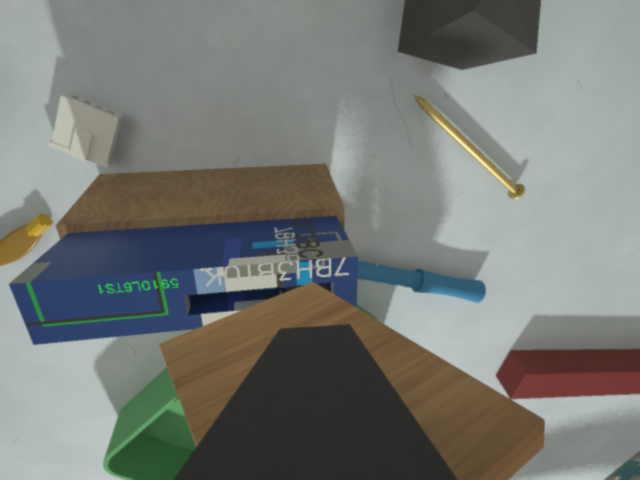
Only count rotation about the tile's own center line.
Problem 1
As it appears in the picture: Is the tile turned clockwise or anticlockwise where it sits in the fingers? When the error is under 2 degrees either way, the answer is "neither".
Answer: Clockwise
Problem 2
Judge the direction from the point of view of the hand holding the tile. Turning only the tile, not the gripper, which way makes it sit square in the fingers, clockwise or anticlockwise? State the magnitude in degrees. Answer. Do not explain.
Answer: Anticlockwise, 5 degrees
